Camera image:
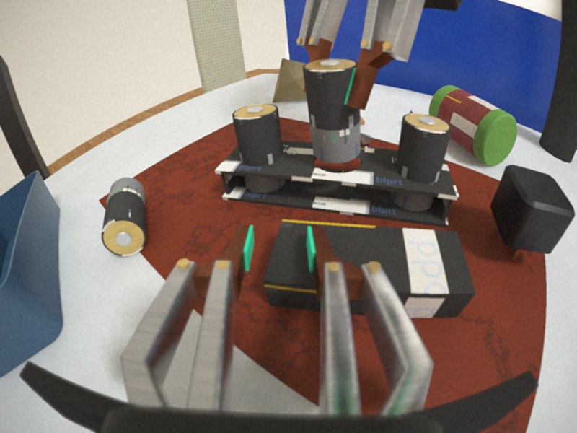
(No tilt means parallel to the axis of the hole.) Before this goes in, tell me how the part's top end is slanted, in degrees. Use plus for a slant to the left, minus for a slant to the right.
+3°
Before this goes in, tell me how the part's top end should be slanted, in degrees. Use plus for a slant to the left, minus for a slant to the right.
-3°
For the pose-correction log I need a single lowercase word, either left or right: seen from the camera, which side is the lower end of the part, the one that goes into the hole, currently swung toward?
right
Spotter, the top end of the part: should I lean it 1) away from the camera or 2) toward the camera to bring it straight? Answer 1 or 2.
1
